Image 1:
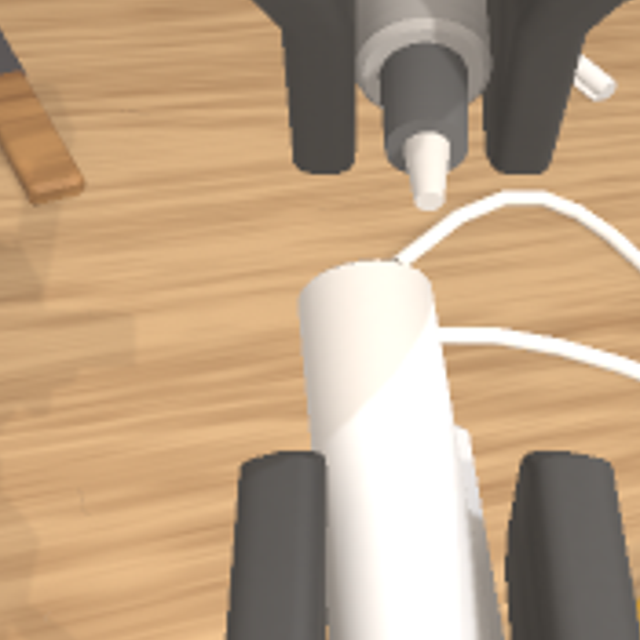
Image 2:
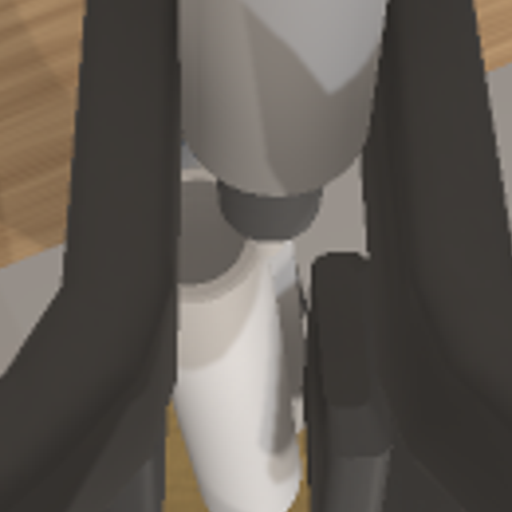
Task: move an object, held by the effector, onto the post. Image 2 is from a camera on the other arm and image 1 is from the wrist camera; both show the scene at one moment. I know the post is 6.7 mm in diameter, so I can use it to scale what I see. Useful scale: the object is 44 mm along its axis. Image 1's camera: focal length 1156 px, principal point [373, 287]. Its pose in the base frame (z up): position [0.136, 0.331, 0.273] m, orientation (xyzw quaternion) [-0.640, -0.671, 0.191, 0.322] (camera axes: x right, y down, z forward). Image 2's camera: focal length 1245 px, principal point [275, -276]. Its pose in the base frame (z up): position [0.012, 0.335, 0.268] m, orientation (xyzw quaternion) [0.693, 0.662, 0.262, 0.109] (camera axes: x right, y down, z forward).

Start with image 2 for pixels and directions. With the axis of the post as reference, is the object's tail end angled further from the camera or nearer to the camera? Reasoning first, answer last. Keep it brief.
Leading end at [194, 230]
30 mm back along its center line: [234, 407]
If it were straight, that would be at [193, 437]
The difference has a component of 29.4 px further from the camera
At about 13.03 px/mm, that's 29.4 / 13.03 = 2.3 mm
Its tail end leans asin(2.3 / 30) = 4° that way, so its leading end points nearer to the camera
Answer: Further

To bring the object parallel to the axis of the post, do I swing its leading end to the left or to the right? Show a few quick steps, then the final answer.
Leading end at [194, 230]
30 mm back along its center line: [234, 407]
If it were straight, that would be at [193, 437]
The difference has a component of 39.9 px to the right
At about 12.4 px/mm, that's 39.9 / 12.4 = 3.2 mm
Its tail end leans asin(3.2 / 30) = 6° that way, so its leading end points to the left
Answer: Right

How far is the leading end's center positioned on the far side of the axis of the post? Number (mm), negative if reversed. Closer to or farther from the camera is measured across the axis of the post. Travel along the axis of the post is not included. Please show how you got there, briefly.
Image 2: leading end at [194, 230], post at [266, 241]
Image 1: leading end at [364, 294], post at [429, 201]
Let g be the gap along the axis, d the offset away from image 2's camera, and s the offset to the right in image 2
s ≈ -4.6 mm
In image 2 it looks -0.3 mm out along the axis: 0.51 g - 0.86 d - 0.05 s = -0.3
In image 1 it looks 6.2 mm out along the axis: 0.76 g + 0.65 d + 0.03 s = 6.2
Solving: g = 5.2 mm, d = 3.7 mm
Answer: +3.7
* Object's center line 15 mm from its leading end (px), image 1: [391, 497]
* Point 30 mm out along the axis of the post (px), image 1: [448, 627]
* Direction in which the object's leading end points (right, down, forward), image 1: [-0.11, -0.84, 0.52]
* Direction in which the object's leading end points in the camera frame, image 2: [-0.07, -0.75, -0.66]
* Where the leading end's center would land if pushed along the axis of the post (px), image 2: [194, 185]
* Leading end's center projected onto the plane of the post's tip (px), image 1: [364, 236]

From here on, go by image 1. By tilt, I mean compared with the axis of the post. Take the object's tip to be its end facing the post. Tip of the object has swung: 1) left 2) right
1

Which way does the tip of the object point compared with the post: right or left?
Left
